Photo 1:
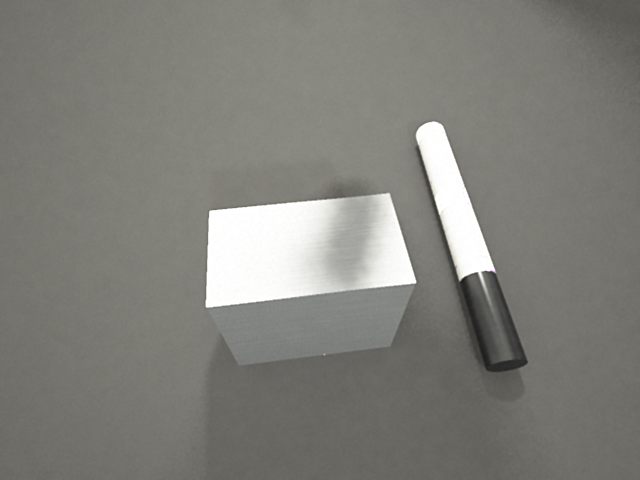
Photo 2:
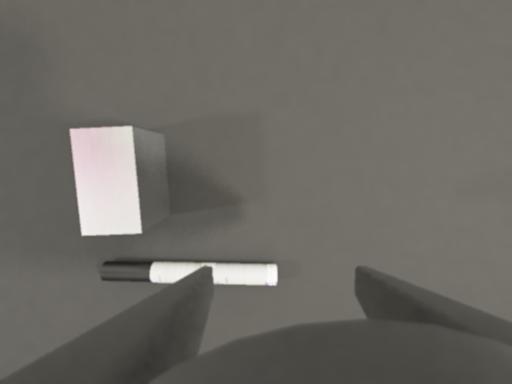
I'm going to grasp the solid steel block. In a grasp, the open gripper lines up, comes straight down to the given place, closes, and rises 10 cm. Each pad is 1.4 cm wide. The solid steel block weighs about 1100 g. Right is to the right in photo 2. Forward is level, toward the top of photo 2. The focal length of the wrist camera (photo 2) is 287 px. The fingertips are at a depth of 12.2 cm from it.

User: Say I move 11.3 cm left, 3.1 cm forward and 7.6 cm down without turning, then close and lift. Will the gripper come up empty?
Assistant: No

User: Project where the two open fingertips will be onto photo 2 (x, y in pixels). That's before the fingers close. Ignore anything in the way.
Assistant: [66, 189] and [153, 189]
